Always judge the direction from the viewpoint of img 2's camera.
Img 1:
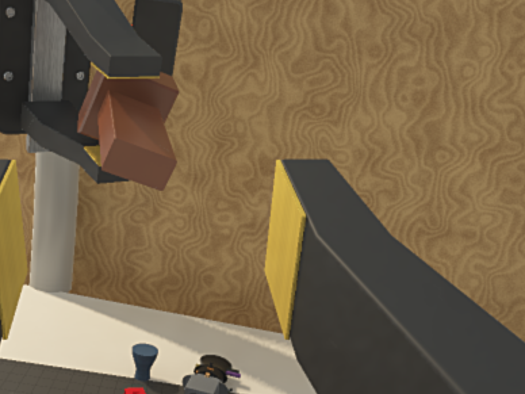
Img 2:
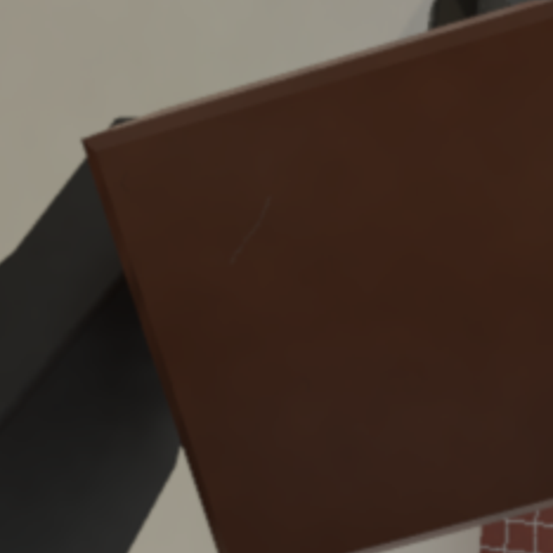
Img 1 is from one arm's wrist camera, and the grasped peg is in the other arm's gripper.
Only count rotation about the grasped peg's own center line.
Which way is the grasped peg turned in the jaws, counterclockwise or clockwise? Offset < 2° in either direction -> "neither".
Counterclockwise
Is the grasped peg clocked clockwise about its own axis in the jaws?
No
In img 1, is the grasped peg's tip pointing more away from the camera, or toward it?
Toward
